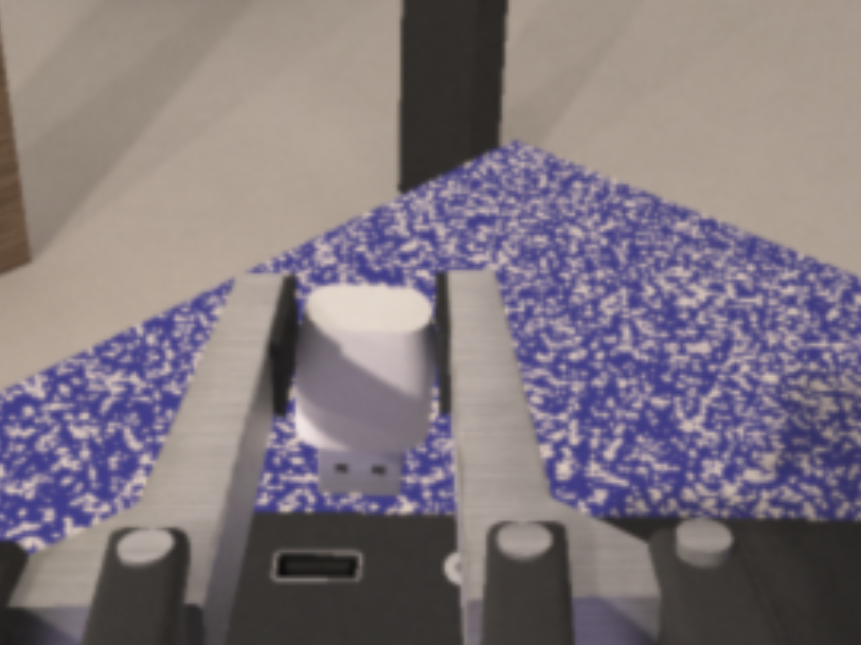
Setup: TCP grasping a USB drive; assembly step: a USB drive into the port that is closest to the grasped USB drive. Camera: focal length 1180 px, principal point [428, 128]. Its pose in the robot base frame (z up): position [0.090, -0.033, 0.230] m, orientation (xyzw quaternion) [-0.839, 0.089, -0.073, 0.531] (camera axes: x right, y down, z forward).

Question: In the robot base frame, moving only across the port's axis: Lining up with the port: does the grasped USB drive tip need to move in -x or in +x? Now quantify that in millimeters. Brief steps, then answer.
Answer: Move right ≈ -6.4 mm, along [0.99, -0.16, 0.00]
Move away from the camera ≈ 2.6 mm, along [0.16, 0.99, 0.00]
x: -6.4 × 0.99 + 2.6 × 0.16 = -5.9 mm
=> -x, 5.9 mm

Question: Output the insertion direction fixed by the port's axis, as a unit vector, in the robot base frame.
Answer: [0.00, 0.00, -1.00]

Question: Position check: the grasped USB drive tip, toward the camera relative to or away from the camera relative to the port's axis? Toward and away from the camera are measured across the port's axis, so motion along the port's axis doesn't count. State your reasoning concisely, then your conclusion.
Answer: Leading end at [359, 483], port at [317, 566]
Gap along the axis ≈ 18.5 mm
Pushed straight in, it lands at [359, 577]
Its miss has a component of 12.9 px toward the camera
Scale that way ≈ 4.99 px/mm
Offset = 12.9 / 4.99 = 2.6 mm
=> Toward

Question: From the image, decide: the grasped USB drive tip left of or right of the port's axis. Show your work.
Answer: Leading end at [359, 483], port at [317, 566]
Gap along the axis ≈ 18.5 mm
Pushed straight in, it lands at [359, 577]
Its miss has a component of 41.8 px right
Scale that way ≈ 6.55 px/mm
Offset = 41.8 / 6.55 = 6.4 mm
=> Right

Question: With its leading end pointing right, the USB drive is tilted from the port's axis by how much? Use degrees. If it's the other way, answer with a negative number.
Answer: -2

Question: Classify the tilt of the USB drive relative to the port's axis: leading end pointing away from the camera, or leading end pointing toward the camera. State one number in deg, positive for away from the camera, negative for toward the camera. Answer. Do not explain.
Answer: 8

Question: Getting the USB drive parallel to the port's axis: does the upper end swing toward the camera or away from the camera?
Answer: Away

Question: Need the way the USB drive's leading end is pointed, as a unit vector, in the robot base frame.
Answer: [-0.01, 0.15, -0.99]

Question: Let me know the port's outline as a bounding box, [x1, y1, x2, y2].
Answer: [274, 553, 359, 579]

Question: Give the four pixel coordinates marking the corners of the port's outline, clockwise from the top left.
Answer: [277, 553], [359, 554], [357, 579], [274, 578]

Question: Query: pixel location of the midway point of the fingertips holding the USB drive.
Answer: [367, 309]

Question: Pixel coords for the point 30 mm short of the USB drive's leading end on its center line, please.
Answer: [367, 331]

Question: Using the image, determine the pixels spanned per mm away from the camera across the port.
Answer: 4.9

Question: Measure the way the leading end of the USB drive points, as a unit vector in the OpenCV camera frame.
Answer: [-0.07, 0.83, 0.55]

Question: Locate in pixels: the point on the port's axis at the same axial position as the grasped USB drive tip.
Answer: [315, 472]
